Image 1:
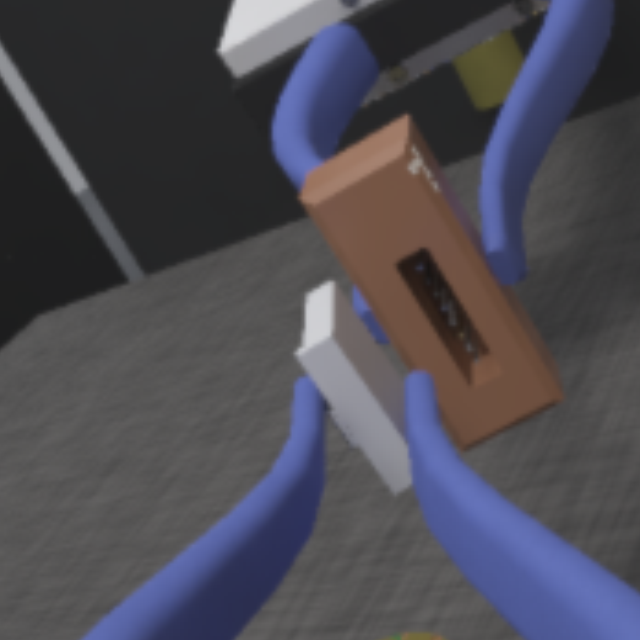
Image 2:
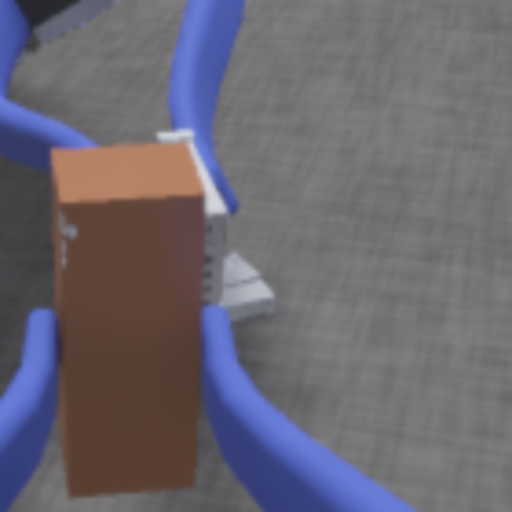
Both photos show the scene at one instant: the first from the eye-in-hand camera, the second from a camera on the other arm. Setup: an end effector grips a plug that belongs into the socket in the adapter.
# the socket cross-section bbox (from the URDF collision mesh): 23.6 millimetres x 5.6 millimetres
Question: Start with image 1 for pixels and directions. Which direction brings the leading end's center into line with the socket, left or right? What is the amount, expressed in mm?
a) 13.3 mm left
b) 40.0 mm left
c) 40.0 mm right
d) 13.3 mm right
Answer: d

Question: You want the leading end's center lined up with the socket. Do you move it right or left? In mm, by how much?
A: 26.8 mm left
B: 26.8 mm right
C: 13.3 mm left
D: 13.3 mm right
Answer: D

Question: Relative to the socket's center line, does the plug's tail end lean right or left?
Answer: right

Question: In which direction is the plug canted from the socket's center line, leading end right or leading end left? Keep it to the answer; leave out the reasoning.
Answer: left

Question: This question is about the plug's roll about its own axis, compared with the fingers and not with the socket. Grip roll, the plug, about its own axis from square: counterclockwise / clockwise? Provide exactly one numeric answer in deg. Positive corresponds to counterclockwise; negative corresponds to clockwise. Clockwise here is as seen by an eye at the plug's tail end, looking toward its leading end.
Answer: 30

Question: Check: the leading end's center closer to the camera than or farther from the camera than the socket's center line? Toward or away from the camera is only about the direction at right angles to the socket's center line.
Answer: farther
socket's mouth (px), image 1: (449, 318)
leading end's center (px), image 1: (360, 347)
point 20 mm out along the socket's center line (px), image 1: (451, 371)
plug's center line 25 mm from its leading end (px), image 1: (363, 415)
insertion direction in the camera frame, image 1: [0.04, -0.35, 0.94]
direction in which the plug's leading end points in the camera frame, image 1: [-0.01, -0.34, 0.94]
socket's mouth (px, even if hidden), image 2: (113, 307)
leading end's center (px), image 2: (207, 282)
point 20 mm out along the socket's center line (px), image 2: (98, 237)
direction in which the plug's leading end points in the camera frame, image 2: [0.18, 0.49, -0.85]
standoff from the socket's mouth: 0.5 mm
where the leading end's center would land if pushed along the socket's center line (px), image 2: (207, 284)
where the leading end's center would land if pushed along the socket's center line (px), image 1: (360, 345)
